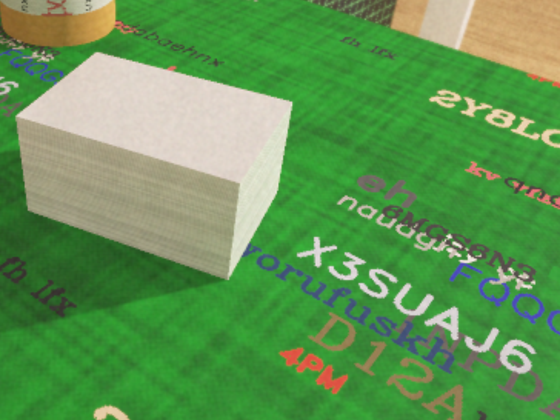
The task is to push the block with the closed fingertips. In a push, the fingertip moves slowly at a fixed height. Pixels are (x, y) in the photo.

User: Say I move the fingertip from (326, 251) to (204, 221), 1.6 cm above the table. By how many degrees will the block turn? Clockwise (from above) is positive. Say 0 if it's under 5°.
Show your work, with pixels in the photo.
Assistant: In the photo, it goes mostly left.
The center of mass is at (157, 157).
The push's line passes below the center of mass.
Pushing left, below the center of mass, turns it clockwise.
Answer: 17
